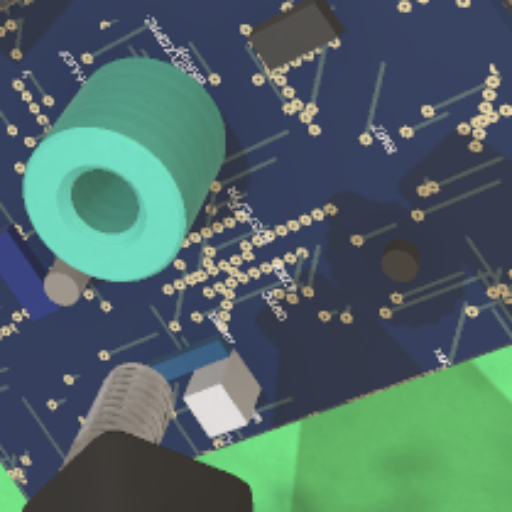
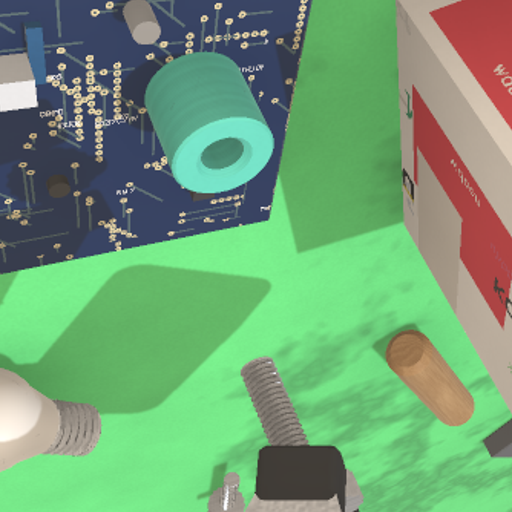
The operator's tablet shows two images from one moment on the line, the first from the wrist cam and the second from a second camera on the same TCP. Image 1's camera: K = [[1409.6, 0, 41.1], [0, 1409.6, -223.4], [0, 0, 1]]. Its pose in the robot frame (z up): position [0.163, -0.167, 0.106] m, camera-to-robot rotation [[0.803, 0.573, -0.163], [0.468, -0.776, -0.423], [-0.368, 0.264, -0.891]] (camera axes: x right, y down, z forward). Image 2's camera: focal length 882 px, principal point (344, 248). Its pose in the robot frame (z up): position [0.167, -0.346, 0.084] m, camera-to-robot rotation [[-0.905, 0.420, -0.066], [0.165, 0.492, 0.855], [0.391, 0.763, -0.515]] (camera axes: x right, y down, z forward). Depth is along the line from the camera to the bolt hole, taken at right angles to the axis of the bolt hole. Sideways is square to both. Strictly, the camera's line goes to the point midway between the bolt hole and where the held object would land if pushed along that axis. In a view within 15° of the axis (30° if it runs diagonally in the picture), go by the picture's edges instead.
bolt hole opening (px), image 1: (101, 207)
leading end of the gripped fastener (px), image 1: (140, 393)
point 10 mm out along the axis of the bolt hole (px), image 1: (61, 272)
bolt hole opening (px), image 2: (224, 158)
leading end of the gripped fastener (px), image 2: (256, 365)
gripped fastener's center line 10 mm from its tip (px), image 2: (283, 429)
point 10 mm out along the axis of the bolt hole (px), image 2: (247, 209)
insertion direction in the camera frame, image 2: [-0.39, -0.76, 0.51]
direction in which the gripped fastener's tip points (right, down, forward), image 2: [-0.40, -0.78, 0.48]
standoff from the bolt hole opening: 27.0 mm
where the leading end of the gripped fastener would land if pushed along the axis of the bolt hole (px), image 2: (196, 219)
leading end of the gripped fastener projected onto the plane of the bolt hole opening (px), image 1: (237, 185)

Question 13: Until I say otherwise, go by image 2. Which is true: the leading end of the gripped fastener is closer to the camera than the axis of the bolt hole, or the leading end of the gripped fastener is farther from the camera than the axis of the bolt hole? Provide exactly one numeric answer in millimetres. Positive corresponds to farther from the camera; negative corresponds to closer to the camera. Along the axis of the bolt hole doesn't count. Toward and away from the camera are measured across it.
11.0

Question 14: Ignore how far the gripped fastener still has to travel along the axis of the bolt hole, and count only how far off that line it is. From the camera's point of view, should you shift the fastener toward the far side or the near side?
The near side

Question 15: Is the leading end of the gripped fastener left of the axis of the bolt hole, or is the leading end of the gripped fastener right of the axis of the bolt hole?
left

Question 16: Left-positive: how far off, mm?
7.4 mm

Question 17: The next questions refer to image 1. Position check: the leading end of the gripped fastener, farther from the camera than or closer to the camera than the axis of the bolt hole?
closer

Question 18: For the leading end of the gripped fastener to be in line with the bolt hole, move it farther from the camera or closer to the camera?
farther
